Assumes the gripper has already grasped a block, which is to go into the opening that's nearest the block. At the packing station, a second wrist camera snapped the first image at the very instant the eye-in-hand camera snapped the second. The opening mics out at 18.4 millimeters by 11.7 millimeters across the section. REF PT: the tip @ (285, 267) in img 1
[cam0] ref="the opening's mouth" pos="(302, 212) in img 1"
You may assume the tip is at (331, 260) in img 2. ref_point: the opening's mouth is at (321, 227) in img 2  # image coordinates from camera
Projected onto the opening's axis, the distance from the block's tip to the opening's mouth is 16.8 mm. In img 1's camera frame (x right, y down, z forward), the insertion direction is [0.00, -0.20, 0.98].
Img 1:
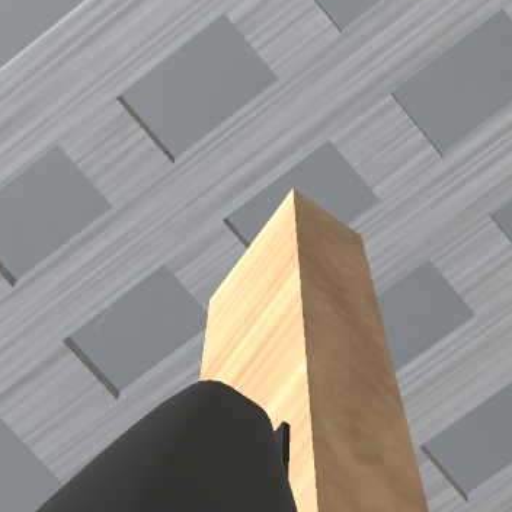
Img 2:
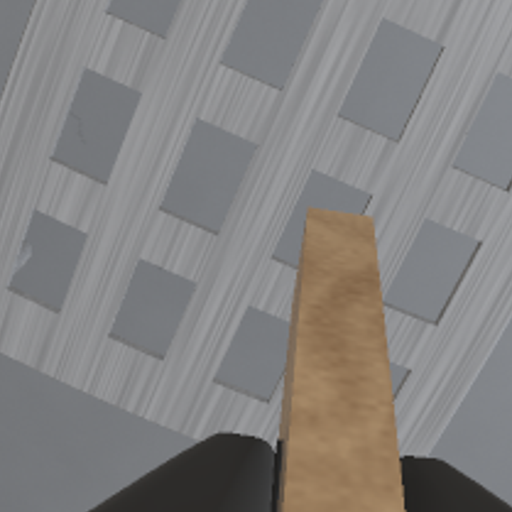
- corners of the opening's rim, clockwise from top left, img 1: (222, 220), (329, 139), (383, 204), (276, 282)
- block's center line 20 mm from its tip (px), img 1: (289, 347)
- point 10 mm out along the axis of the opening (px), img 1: (301, 244)
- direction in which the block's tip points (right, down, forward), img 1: [-0.05, -0.13, 0.99]
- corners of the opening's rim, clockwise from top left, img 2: (312, 168), (373, 195), (329, 283), (270, 258)
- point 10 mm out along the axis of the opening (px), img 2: (320, 247)
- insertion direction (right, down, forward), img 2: [0.00, -0.20, 0.98]
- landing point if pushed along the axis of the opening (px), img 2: (331, 224)
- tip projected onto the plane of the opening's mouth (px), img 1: (288, 209)
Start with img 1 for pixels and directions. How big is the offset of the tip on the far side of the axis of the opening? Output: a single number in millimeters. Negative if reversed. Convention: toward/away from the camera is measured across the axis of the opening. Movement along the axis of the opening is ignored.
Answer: -0.3
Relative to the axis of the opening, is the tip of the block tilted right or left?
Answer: left
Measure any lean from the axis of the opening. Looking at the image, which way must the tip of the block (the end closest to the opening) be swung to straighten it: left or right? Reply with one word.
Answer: right
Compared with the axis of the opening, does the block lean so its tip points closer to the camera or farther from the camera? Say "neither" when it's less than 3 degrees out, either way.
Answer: farther
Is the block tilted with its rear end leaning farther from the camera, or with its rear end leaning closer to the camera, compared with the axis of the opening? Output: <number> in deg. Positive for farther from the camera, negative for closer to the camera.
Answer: -4
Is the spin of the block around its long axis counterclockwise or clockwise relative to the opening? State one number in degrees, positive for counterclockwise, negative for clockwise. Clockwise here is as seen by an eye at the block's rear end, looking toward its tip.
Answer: 15
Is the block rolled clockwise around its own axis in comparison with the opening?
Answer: no
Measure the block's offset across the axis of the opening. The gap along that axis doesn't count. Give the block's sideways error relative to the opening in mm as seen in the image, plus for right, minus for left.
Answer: -1.8 mm
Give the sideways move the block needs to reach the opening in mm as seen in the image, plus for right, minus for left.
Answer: +1.8 mm
